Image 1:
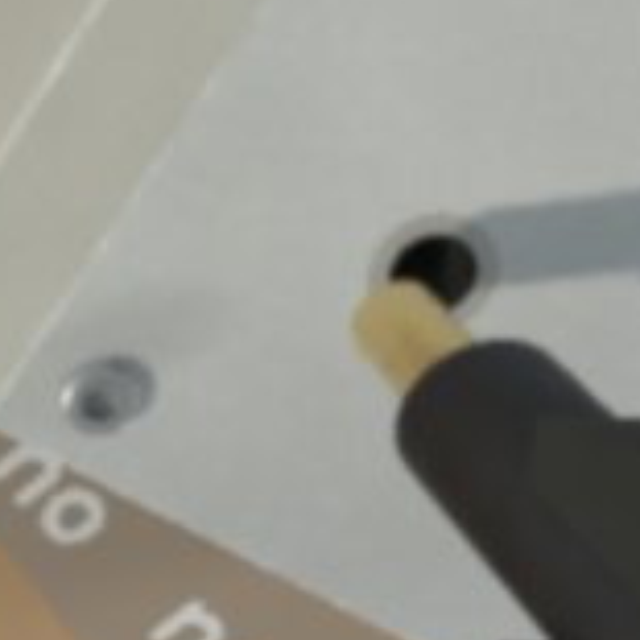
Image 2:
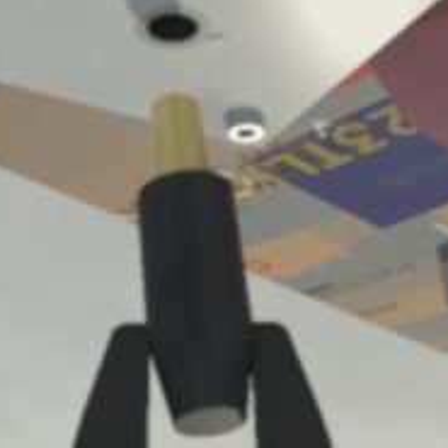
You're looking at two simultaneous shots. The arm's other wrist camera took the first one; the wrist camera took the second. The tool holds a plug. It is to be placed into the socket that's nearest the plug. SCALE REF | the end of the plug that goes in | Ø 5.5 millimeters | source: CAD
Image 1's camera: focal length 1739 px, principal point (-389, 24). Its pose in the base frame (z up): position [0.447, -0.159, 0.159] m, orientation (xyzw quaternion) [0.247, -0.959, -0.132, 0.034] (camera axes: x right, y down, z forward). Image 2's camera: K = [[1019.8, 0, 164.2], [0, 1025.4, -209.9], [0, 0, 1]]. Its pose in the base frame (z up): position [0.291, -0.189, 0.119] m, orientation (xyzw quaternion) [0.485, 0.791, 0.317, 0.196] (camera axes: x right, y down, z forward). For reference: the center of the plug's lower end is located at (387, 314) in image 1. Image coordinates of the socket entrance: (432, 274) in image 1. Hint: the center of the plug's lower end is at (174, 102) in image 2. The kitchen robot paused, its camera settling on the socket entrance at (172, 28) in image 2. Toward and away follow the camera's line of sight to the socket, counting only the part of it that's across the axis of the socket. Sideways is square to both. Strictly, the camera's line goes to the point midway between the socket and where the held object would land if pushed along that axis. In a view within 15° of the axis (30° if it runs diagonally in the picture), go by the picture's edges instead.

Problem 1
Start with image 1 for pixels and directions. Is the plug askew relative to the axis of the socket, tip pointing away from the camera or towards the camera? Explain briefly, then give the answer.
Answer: Tip at (387, 314)
10 mm back along its center line: (473, 406)
If it were straight, that would be at (464, 391)
The difference has a component of 18.0 px away from the camera
At about 15.84 px/mm, that's 18.0 / 15.84 = 1.1 mm
Its tail end leans asin(1.1 / 10) = 6° that way, so its tip points towards the camera
Final answer: Towards
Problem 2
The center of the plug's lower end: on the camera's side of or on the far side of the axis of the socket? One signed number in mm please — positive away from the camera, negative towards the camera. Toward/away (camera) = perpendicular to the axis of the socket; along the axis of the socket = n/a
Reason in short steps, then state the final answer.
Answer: Image 1: tip at (387, 314), socket at (432, 274)
Image 2: tip at (174, 102), socket at (172, 28)
Let g be the gap along the axis, d the offset away from image 1's camera, and s the offset downward in image 1
s ≈ 3.7 mm
In image 1 it looks -0.1 mm out along the axis: 0.56 g + 0.83 d - 0.02 s = -0.1
In image 2 it looks 8.0 mm out along the axis: 0.84 g - 0.41 d + 0.36 s = 8.0
Solving: g = 6.0 mm, d = -4.1 mm
Final answer: -4.1
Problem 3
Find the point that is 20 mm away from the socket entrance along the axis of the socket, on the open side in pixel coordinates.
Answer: (601, 426)
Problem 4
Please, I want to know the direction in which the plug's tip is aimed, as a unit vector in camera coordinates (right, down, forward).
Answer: [-0.07, -0.36, 0.93]
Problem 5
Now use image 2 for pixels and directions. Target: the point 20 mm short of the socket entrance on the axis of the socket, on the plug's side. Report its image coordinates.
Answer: (173, 205)
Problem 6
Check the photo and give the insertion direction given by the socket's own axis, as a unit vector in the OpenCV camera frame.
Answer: [0.00, -0.69, 0.72]
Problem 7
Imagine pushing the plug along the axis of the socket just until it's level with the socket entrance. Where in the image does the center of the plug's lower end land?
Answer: (174, 54)
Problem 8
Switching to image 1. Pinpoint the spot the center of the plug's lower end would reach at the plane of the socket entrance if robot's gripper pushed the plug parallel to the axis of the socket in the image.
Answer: (348, 275)
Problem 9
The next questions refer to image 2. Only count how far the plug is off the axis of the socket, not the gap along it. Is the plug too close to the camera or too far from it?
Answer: Too far
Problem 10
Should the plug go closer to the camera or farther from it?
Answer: Closer
